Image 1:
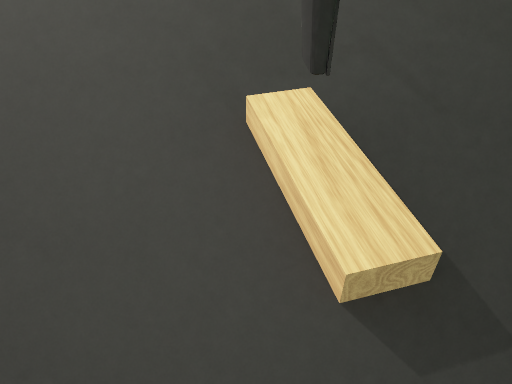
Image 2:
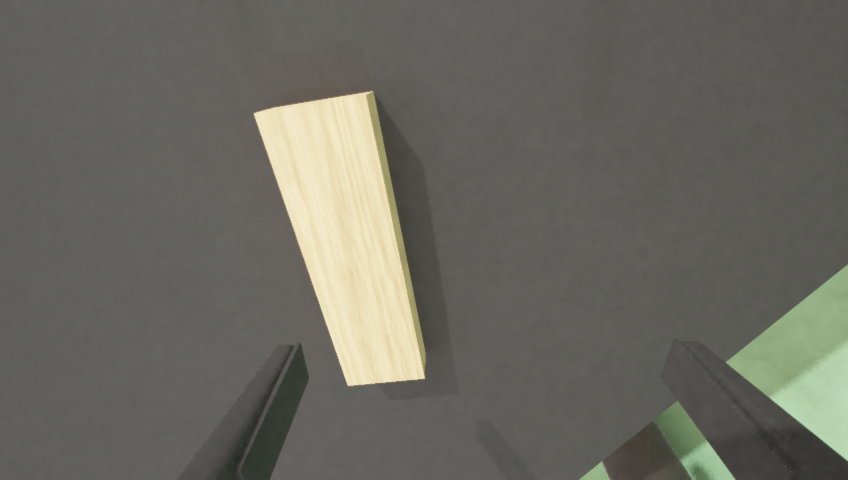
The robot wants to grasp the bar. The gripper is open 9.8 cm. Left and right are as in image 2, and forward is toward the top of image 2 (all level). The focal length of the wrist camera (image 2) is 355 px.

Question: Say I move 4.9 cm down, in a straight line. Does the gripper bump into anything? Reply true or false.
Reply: true

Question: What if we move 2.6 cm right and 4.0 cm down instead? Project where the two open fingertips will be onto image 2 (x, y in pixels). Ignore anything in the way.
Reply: (407, 281) and (672, 277)

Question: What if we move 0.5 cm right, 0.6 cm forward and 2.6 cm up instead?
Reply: (283, 432) and (777, 431)

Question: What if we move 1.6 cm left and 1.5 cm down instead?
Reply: (272, 323) and (585, 319)

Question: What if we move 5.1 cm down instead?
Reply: (345, 266) and (590, 262)

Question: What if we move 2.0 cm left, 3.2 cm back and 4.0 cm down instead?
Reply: (298, 343) and (534, 341)

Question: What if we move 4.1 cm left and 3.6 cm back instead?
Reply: (196, 441) and (500, 441)

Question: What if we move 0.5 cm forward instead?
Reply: (302, 345) and (671, 342)

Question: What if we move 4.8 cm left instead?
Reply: (136, 357) and (488, 354)
